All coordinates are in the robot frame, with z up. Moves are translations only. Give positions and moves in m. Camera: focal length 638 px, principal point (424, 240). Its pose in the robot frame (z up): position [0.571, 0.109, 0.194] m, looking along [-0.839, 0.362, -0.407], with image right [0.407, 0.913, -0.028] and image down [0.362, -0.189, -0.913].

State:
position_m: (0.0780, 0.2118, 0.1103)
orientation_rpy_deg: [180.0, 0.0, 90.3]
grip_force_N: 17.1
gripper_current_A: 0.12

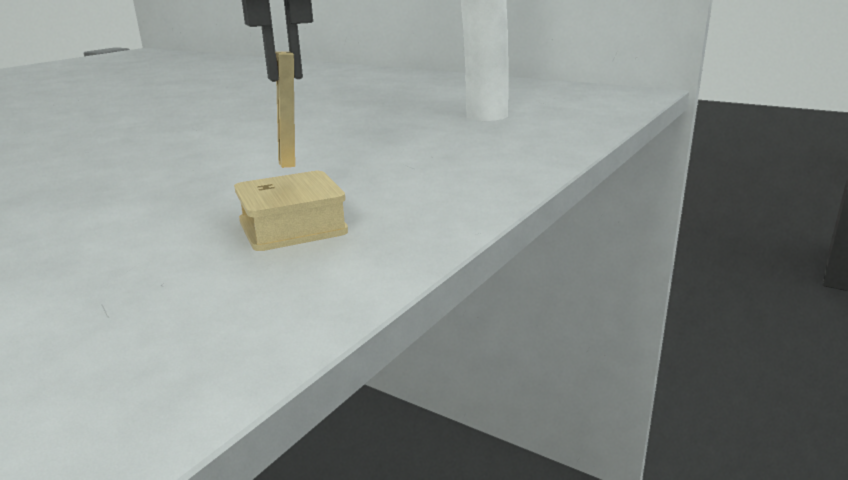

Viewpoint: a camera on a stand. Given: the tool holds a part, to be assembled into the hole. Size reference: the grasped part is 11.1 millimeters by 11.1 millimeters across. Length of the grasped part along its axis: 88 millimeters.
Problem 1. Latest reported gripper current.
0.12 A

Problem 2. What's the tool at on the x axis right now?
0.0780

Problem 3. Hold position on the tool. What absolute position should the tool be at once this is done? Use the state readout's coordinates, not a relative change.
(0.0780, 0.2118, 0.1103)
